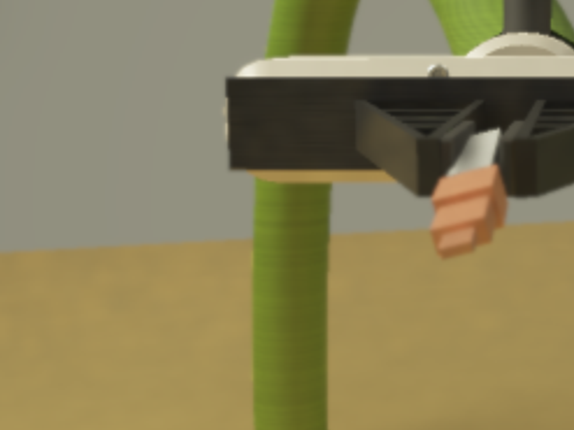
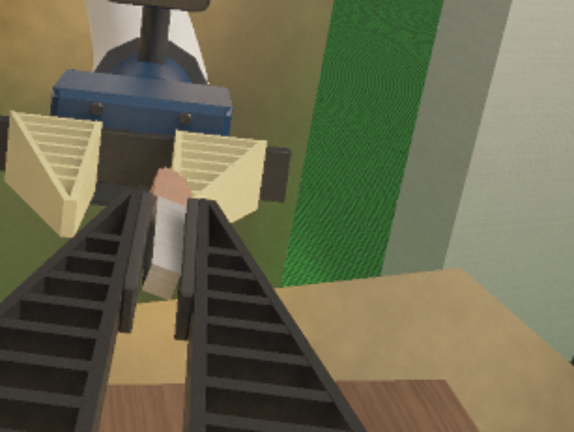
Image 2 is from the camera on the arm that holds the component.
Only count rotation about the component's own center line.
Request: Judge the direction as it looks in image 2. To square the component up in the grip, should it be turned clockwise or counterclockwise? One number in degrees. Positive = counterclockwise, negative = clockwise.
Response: 15
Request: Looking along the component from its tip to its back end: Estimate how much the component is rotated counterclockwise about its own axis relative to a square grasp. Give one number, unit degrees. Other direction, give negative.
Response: 15
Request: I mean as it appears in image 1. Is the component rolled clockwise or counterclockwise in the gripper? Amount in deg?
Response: counterclockwise, 15°
